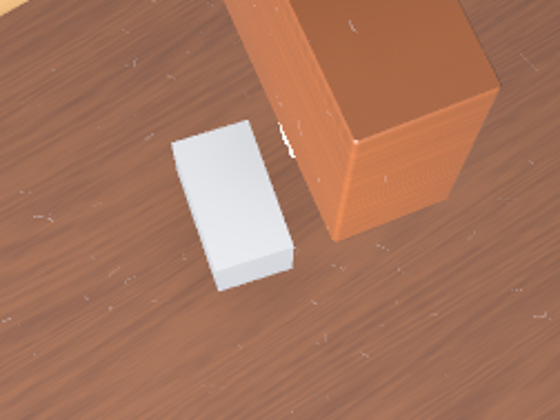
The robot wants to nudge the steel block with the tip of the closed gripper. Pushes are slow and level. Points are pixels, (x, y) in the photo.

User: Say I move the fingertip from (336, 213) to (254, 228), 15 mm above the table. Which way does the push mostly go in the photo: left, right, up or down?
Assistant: left

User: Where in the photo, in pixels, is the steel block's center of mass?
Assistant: (233, 206)

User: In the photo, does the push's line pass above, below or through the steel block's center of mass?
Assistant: Below it

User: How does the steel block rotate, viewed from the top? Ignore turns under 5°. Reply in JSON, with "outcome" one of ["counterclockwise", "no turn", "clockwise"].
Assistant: {"outcome": "clockwise"}
